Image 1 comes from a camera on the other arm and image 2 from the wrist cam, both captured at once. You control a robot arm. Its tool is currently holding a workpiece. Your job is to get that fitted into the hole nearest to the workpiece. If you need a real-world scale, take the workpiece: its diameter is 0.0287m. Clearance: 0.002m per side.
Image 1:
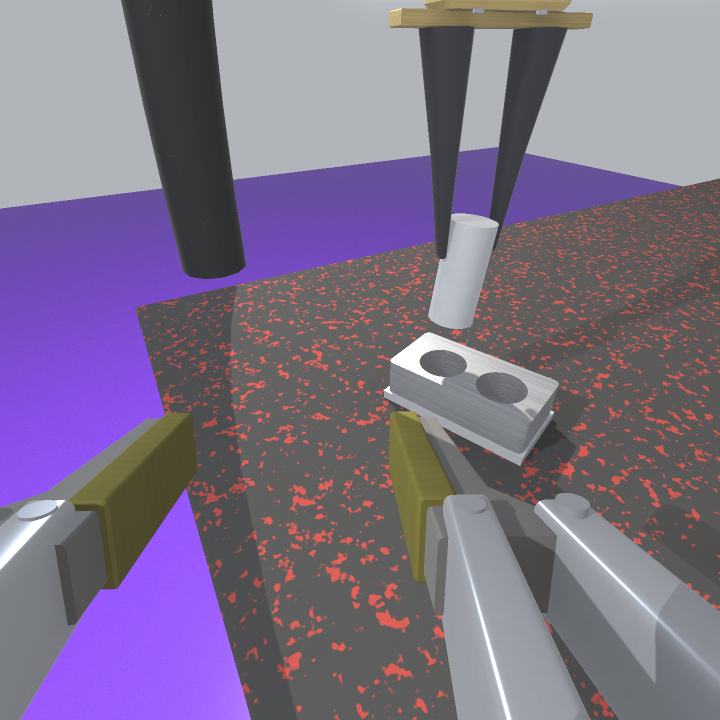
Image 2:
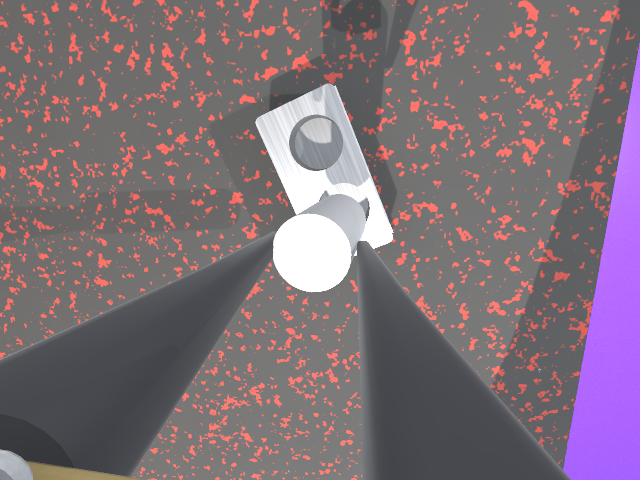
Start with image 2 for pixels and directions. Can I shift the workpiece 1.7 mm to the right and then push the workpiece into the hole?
Not yet. Tilt the workpiece's rear end 7 degrees to the right, pivoting on its tip. Then make that move, and push it straight in.

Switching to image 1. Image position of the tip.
[450, 318]

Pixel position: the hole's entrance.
[443, 362]

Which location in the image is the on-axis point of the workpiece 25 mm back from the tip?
[458, 282]

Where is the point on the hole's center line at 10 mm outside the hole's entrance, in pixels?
[444, 351]

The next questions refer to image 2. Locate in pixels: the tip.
[338, 221]

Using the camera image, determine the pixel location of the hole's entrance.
[343, 209]

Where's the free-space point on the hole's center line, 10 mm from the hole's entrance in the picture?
[343, 211]

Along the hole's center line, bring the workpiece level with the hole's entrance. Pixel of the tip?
[340, 210]

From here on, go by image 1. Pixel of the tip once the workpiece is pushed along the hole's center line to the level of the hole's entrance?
[444, 361]
